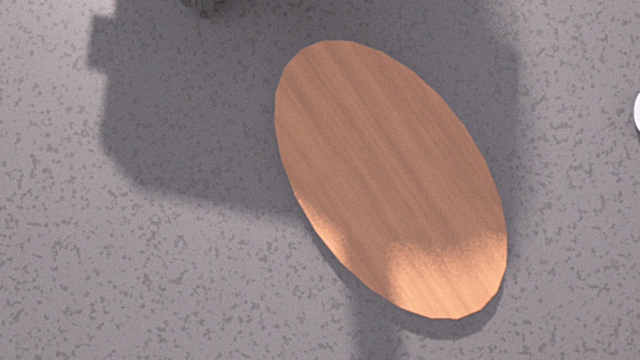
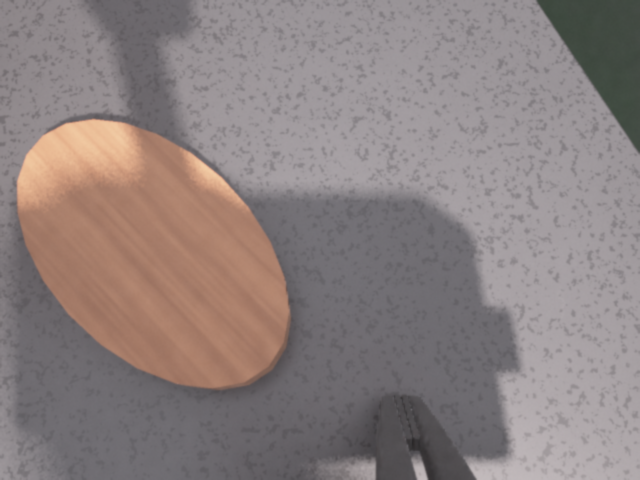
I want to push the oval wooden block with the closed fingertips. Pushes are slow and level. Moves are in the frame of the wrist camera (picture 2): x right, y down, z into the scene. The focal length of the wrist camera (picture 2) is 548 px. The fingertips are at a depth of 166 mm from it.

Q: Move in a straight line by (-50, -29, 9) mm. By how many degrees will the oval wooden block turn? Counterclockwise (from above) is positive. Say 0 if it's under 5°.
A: 0
